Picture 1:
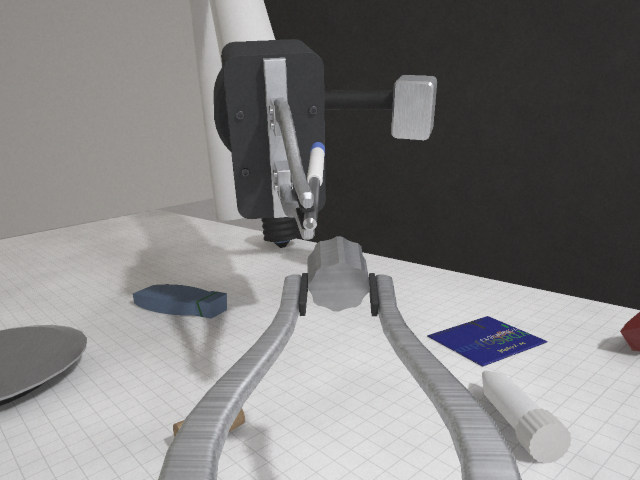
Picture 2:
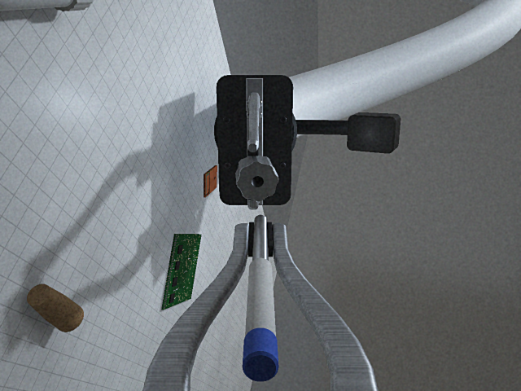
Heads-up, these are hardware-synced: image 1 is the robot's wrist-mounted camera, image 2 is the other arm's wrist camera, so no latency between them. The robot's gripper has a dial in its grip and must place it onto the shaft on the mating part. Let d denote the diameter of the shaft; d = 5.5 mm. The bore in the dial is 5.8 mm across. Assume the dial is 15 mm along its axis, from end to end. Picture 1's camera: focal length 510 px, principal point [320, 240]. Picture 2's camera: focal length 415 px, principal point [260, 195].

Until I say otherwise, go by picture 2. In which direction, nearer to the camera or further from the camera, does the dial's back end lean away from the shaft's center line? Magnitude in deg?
Nearer, 3°
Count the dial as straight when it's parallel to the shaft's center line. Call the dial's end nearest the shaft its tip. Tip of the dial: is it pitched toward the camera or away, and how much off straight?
Away, 3°
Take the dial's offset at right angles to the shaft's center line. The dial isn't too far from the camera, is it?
No, it isn't.
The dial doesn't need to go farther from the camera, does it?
Yes, it does.
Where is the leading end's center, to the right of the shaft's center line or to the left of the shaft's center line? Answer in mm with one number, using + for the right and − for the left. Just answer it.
-1
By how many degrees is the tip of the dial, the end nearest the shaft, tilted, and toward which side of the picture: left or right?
5° to the right
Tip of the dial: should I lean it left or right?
Left.
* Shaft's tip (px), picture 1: [309, 225]
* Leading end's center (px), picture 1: [336, 260]
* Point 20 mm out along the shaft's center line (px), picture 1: [307, 250]
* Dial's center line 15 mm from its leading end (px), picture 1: [338, 287]
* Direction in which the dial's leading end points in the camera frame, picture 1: [-0.02, -0.55, 0.83]
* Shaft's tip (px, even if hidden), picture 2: [260, 219]
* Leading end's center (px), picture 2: [257, 181]
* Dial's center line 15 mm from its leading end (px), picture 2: [255, 173]
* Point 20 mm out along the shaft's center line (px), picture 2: [260, 205]
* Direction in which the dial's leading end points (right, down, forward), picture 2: [0.09, 0.33, -0.94]
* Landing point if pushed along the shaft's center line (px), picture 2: [257, 196]
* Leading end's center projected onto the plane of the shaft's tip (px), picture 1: [336, 228]
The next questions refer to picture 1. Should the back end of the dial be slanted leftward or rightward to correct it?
It should be slanted leftward.
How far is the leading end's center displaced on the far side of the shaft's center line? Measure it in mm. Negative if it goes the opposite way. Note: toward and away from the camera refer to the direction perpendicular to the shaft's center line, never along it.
1
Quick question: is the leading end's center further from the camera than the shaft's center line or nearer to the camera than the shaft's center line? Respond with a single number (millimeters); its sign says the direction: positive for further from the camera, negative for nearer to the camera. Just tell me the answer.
1
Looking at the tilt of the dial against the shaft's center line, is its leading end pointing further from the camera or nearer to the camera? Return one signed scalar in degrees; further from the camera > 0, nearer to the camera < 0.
-5
